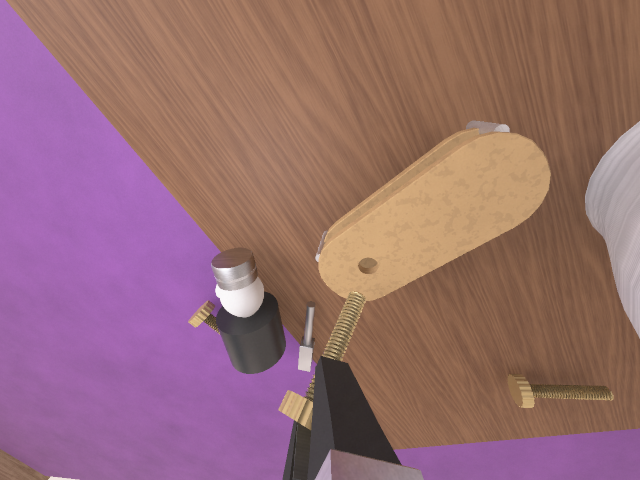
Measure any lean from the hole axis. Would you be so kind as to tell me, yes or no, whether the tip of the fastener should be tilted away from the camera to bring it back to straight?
Yes
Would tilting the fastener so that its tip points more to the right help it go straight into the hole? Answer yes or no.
no
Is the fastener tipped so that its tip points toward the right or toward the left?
Its tip points toward the right.
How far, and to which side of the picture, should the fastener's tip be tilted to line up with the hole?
19° to the left
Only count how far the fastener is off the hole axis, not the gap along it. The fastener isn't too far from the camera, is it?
Yes, it is.
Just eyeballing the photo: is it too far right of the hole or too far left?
It's too far left.
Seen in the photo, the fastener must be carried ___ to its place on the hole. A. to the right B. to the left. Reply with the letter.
A
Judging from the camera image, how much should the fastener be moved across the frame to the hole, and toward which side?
4 mm toward the right
